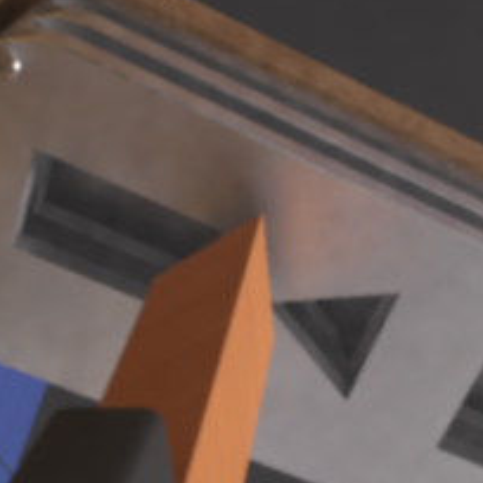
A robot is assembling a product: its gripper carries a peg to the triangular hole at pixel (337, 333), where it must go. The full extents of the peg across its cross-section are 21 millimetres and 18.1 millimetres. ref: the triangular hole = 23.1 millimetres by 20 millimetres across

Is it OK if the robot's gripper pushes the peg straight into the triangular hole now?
Not yet. Roll the peg 25° clockwise, as seen from its rear end. Move the peg 19.0 mm to the right and 9.3 mm away from the viewer. Then push it straight in.

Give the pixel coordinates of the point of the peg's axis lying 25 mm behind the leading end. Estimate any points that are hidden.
(207, 351)

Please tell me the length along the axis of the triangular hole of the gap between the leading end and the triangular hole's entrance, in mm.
7.8

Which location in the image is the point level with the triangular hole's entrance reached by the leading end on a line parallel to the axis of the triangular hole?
(236, 256)

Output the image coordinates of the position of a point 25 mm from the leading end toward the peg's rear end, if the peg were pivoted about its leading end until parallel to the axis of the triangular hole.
(207, 351)
